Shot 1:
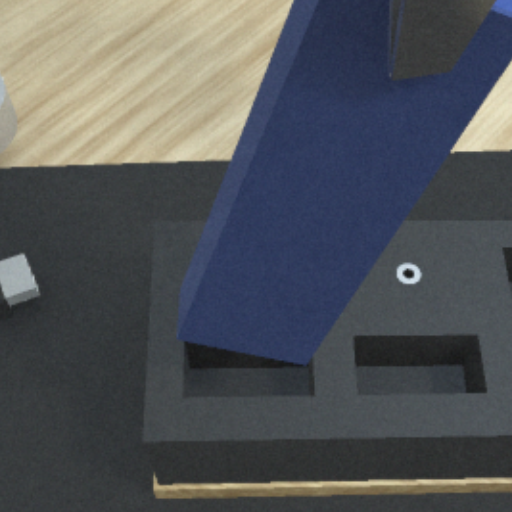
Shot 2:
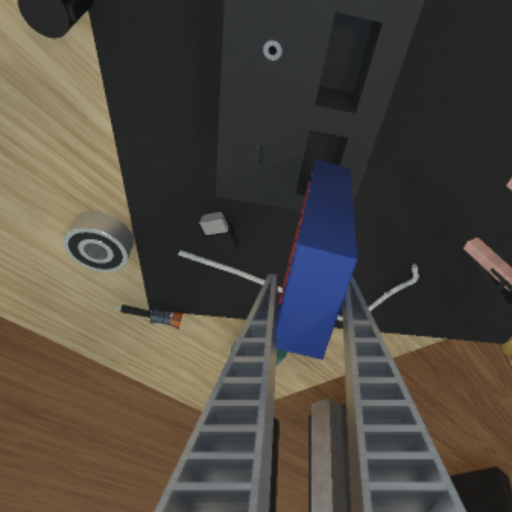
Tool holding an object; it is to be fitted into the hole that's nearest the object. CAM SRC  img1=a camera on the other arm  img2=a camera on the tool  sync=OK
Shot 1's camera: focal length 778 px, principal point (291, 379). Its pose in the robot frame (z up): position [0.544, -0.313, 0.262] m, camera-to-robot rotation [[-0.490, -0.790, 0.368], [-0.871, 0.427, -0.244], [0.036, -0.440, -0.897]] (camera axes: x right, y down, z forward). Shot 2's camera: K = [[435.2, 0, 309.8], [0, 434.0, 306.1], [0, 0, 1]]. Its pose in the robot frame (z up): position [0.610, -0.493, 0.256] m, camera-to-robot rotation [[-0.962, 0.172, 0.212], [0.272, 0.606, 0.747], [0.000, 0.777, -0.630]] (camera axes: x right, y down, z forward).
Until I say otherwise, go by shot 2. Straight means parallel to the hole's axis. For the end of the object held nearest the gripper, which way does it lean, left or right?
left
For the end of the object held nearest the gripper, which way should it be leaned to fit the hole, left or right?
right
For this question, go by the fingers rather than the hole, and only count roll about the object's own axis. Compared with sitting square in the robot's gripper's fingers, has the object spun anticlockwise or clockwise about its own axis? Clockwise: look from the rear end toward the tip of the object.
Clockwise
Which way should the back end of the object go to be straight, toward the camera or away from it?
Away from the camera, by 20°.
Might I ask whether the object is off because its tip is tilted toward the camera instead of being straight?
No
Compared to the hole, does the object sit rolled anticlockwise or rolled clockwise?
Clockwise
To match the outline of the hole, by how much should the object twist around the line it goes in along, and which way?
Anticlockwise, 2°.
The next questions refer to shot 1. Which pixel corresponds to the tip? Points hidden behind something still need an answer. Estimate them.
(242, 328)
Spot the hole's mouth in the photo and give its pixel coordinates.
(248, 366)
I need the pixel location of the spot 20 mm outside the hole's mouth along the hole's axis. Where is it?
(247, 334)
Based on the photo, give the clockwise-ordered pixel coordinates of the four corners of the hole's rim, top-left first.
(184, 337), (312, 336), (315, 395), (182, 397)
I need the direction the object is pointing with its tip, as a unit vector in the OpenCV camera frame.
[-0.35, 0.53, 0.77]
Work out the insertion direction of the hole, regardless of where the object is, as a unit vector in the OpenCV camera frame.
[-0.04, 0.44, 0.90]
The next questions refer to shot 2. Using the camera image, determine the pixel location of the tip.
(323, 199)
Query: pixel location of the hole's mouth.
(320, 167)
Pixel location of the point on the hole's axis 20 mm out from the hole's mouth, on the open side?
(321, 189)
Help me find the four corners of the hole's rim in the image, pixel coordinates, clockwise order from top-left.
(309, 130), (348, 137), (330, 200), (295, 194)
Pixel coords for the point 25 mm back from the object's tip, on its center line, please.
(321, 215)
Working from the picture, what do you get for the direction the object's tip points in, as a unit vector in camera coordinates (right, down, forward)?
[0.06, -0.51, 0.86]
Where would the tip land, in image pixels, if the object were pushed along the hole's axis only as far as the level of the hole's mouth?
(322, 170)
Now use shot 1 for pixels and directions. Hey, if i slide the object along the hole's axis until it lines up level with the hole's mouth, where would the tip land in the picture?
(244, 370)
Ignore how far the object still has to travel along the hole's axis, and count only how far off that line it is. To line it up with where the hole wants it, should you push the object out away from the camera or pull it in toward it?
Push out
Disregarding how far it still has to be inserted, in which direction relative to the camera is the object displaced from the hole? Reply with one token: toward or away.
toward
